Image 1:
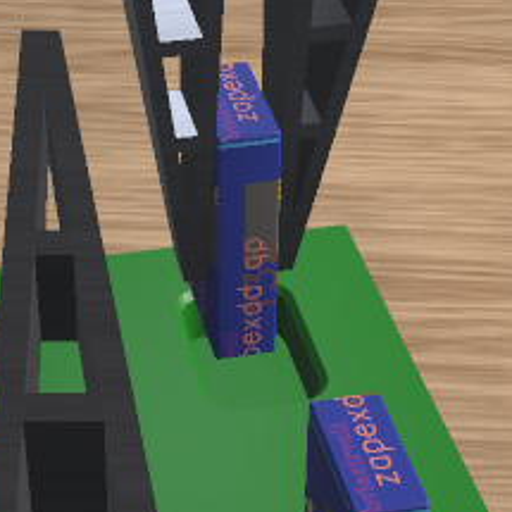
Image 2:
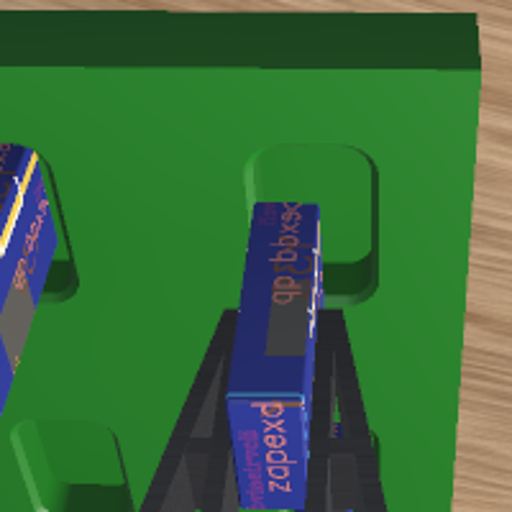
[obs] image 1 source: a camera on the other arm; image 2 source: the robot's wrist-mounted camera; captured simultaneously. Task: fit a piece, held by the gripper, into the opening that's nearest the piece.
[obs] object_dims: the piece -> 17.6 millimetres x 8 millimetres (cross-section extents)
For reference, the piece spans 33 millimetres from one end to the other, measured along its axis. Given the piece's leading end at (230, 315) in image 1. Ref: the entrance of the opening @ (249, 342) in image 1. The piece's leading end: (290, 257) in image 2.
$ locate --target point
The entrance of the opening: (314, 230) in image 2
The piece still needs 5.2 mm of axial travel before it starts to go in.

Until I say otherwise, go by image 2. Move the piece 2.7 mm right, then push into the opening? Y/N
Yes. It's already straight, so go ahead.
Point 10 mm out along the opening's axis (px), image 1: (250, 282)
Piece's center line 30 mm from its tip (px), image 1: (232, 122)
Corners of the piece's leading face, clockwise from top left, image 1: (186, 280), (243, 272), (276, 353), (215, 361)
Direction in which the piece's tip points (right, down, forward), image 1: [0.01, 0.84, 0.54]
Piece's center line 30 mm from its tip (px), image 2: (272, 435)
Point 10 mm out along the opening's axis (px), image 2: (310, 281)
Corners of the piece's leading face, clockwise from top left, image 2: (253, 200), (319, 201), (324, 309), (263, 309)
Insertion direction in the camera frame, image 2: [0.01, -0.72, 0.70]
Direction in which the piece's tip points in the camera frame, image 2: [0.01, -0.71, 0.70]
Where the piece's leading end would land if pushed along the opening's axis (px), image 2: (293, 231)
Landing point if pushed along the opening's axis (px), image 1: (229, 346)
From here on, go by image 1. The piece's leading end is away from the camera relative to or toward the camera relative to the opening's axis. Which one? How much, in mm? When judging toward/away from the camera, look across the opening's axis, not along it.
Toward, 1.0 mm
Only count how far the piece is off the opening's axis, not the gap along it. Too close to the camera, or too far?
Too close.
